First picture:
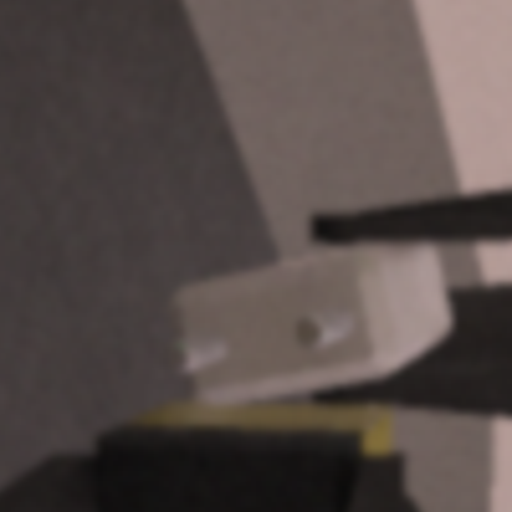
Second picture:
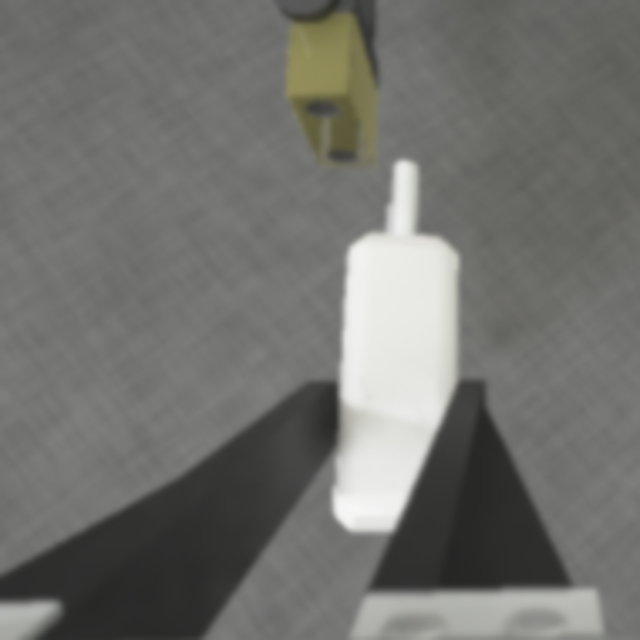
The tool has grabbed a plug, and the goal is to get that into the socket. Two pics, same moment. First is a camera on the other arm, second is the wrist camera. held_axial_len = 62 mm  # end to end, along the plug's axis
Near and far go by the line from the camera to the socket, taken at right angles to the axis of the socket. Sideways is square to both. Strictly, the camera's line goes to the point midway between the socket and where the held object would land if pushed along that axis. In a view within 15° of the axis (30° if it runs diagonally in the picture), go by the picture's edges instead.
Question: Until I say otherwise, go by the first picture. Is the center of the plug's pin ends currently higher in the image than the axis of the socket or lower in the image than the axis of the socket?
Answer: Higher
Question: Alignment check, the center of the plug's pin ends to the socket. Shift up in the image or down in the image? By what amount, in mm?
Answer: Down, 14 mm
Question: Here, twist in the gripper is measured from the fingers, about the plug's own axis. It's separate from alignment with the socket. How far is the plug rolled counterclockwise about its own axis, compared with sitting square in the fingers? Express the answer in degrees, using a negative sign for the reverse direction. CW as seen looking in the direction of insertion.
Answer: -12
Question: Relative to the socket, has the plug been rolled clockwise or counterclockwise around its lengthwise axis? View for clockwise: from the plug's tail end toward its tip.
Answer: Clockwise
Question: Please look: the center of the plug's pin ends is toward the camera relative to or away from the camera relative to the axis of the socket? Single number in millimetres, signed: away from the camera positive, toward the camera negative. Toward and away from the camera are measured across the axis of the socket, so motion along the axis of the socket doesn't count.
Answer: 1
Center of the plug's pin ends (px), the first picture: (243, 346)
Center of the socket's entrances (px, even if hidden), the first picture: (279, 446)
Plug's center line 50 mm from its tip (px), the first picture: (337, 309)
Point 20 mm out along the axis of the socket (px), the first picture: (320, 420)
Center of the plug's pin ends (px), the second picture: (402, 186)
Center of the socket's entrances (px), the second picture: (333, 134)
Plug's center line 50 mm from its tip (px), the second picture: (392, 451)
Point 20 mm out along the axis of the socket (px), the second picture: (327, 235)
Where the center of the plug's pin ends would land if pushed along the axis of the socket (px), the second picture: (403, 150)
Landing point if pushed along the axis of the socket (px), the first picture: (225, 352)
